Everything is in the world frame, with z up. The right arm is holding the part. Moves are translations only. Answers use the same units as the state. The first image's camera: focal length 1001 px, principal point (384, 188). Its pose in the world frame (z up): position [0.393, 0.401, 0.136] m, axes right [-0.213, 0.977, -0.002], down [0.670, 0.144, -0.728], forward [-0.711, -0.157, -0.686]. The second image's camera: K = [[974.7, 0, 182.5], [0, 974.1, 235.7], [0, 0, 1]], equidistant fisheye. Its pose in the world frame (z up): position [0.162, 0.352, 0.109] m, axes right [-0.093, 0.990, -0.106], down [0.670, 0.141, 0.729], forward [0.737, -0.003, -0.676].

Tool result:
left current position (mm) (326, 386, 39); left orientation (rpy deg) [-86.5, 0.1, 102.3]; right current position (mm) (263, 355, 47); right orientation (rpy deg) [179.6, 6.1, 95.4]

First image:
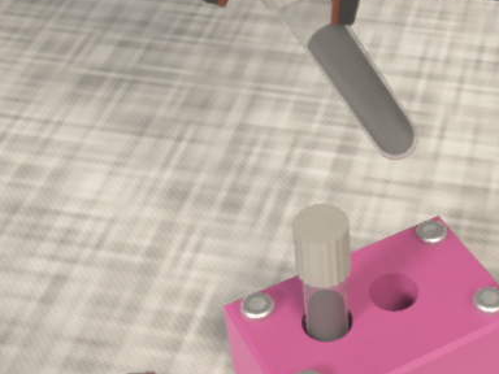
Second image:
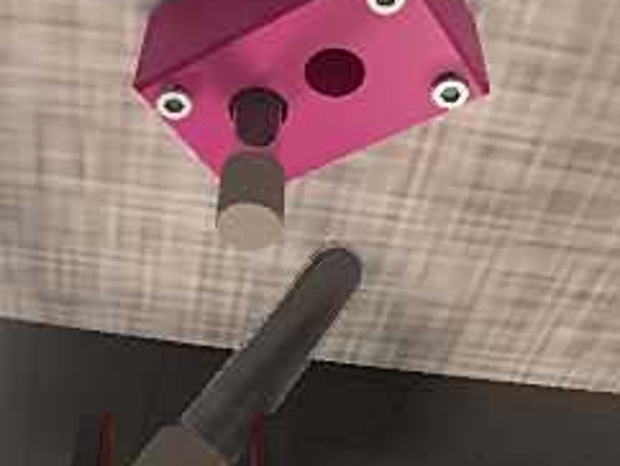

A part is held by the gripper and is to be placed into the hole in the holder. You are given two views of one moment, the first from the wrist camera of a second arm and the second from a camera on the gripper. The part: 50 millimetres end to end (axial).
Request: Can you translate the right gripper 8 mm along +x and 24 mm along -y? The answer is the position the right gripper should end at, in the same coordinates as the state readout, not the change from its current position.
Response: (271, 331, 47)
